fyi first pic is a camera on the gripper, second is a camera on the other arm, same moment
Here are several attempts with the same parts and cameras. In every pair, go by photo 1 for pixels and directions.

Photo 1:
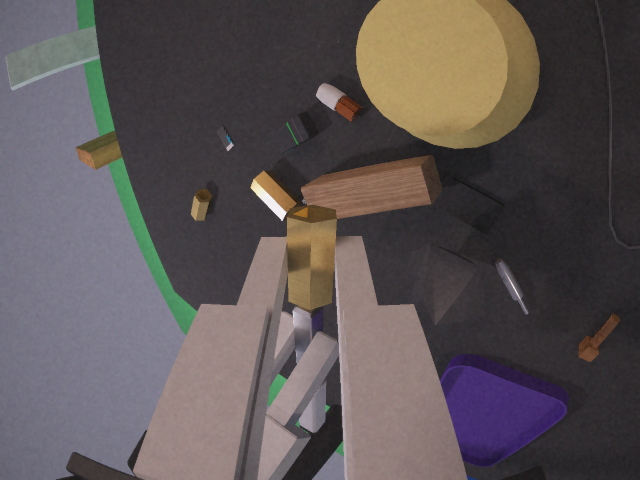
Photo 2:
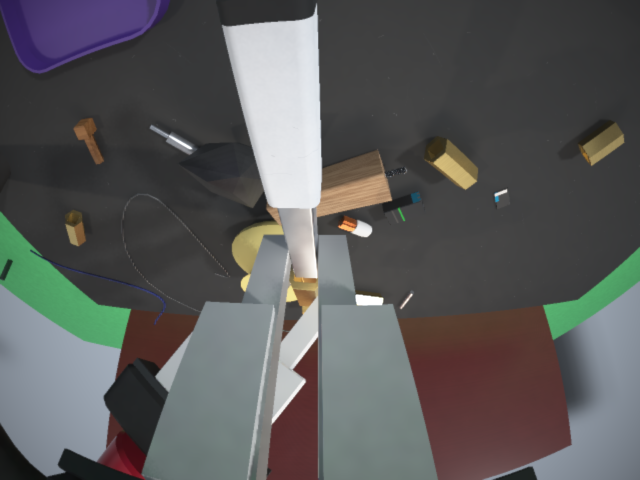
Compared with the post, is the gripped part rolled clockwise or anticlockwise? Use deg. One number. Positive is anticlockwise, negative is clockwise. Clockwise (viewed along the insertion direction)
+3
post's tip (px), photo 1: x=307, y=305
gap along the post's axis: 7 mm

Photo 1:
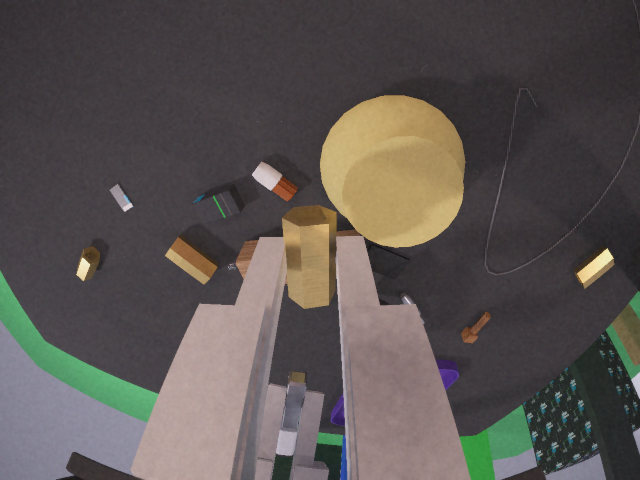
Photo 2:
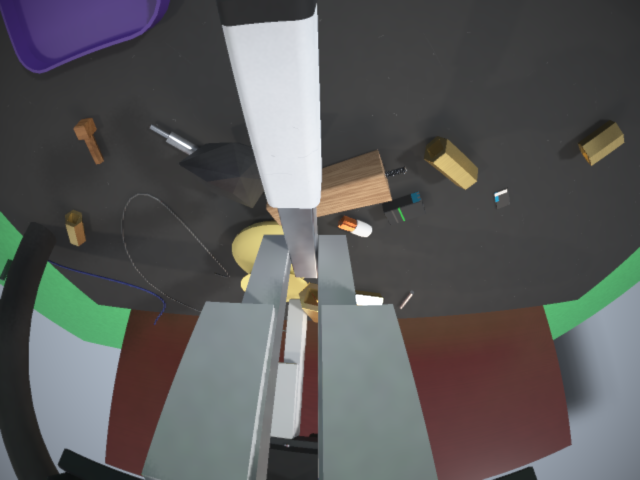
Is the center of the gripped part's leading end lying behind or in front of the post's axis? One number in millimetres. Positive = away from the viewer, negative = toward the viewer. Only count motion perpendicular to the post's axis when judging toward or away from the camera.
+5
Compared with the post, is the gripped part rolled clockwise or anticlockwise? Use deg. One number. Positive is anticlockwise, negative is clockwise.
+13
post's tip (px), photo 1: x=298, y=377
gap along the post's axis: 70 mm

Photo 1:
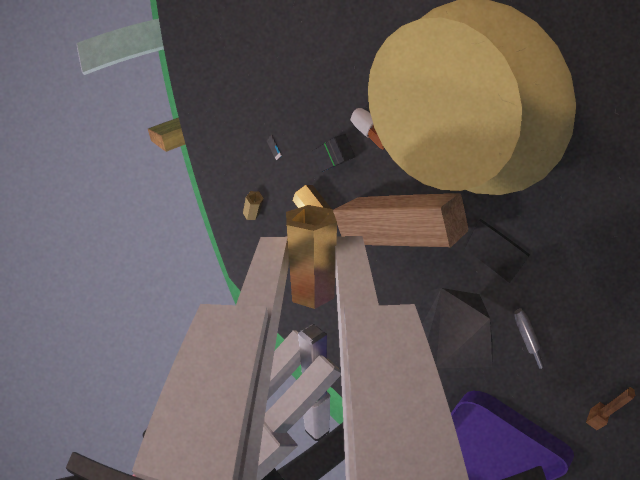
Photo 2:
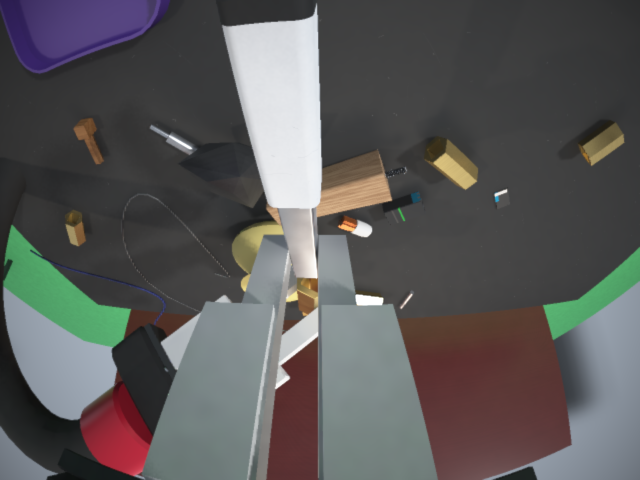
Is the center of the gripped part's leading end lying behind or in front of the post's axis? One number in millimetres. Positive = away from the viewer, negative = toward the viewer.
+4
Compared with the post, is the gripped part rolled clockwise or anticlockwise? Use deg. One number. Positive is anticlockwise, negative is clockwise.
+25
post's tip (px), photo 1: x=312, y=331
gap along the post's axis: 27 mm

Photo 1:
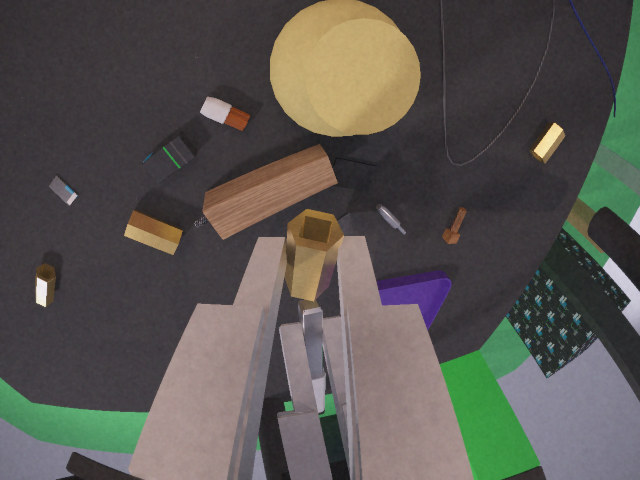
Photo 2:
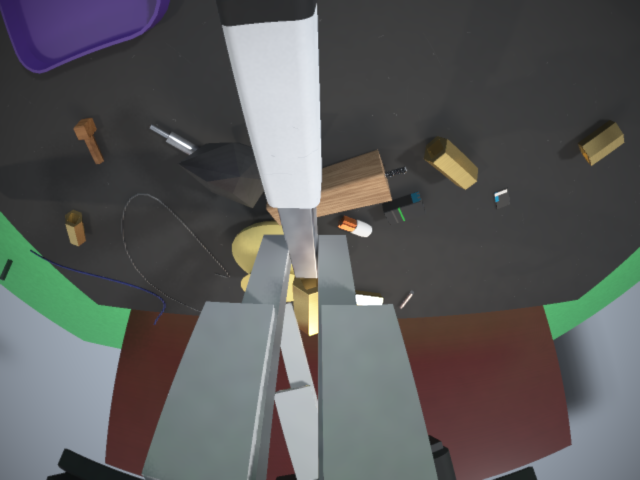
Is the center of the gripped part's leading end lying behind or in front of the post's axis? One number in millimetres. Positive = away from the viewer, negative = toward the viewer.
0
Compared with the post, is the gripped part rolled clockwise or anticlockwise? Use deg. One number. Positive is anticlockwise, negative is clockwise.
-26
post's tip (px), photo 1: x=310, y=303
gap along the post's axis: 17 mm

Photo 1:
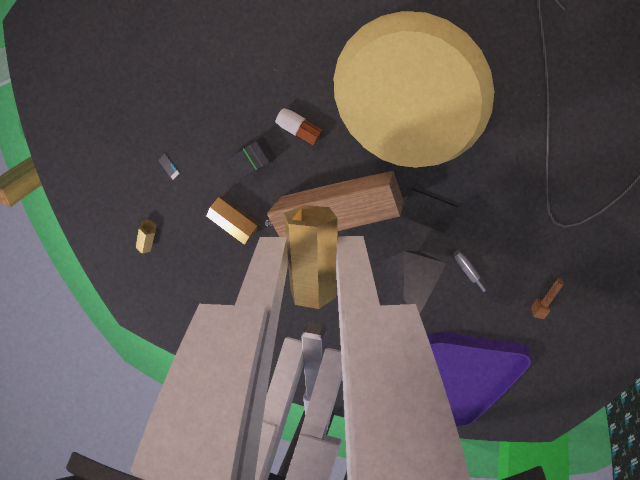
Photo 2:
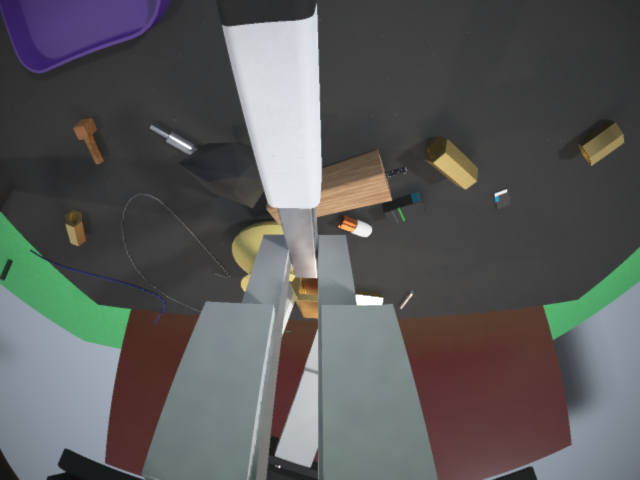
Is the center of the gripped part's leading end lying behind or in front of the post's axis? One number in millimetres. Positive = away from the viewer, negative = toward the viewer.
0
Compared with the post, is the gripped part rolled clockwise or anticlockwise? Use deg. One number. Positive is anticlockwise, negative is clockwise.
0
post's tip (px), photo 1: x=314, y=328
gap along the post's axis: 27 mm

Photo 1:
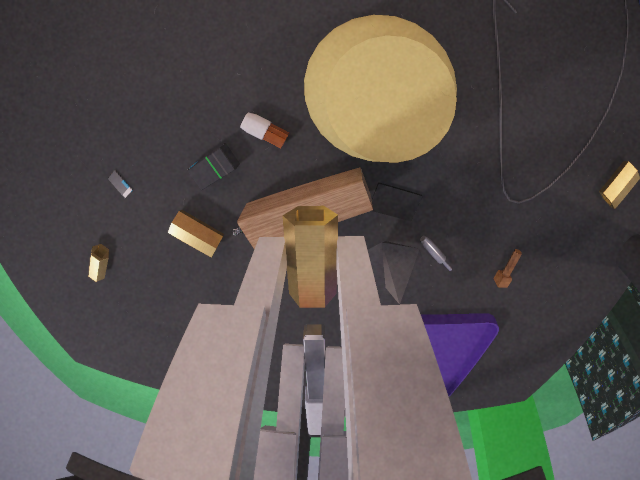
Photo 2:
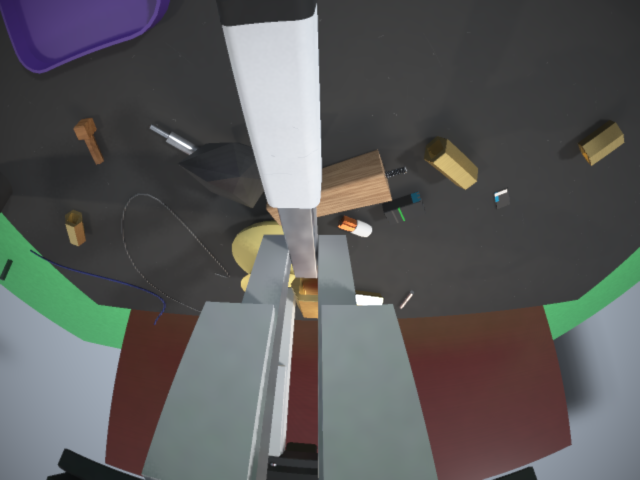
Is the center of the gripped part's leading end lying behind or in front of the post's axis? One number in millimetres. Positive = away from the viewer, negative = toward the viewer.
0
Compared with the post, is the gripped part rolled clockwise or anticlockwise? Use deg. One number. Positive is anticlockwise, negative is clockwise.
0
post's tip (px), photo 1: x=314, y=329
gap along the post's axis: 28 mm
